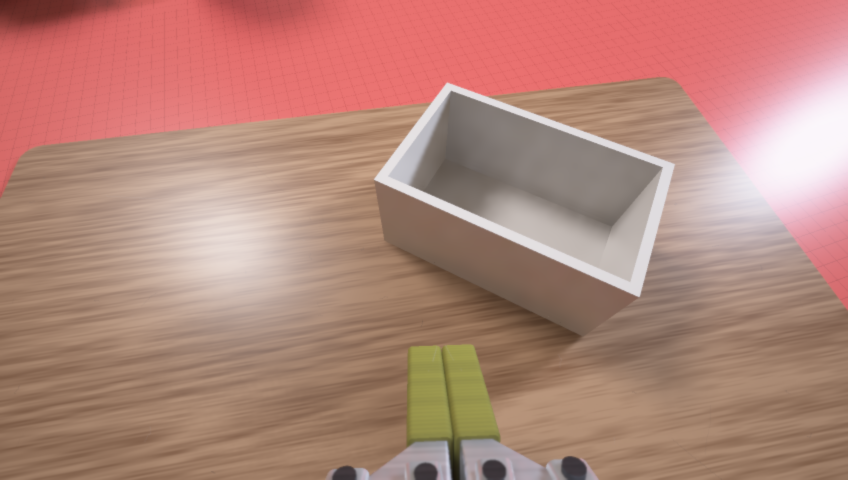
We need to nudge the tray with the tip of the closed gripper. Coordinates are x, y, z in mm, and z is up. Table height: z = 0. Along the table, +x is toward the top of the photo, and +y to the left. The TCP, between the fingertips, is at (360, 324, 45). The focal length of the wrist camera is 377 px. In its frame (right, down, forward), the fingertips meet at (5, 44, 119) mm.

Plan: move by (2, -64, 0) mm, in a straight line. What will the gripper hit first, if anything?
Nothing

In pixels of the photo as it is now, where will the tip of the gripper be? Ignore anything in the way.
(643, 374)
